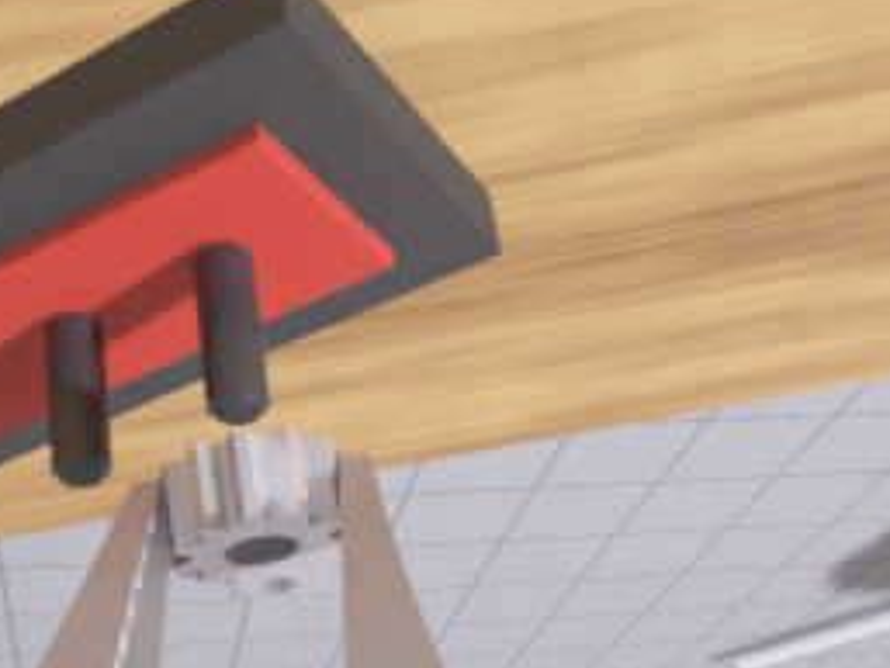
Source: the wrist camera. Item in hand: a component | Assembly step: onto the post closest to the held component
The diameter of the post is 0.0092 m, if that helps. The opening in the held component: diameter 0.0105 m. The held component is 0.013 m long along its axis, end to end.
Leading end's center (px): (249, 467)
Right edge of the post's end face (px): (262, 412)
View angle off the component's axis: 64.6 degrees
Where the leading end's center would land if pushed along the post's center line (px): (244, 417)
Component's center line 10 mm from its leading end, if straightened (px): (256, 532)

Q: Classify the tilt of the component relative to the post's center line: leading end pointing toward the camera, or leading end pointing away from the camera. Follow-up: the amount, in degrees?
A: 0.8 degrees toward

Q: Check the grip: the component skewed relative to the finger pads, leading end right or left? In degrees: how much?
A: 3.6 degrees left

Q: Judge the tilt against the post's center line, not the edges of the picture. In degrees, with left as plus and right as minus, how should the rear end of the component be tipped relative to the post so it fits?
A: +2.1°

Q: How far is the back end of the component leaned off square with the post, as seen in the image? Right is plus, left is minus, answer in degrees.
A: 2.1°
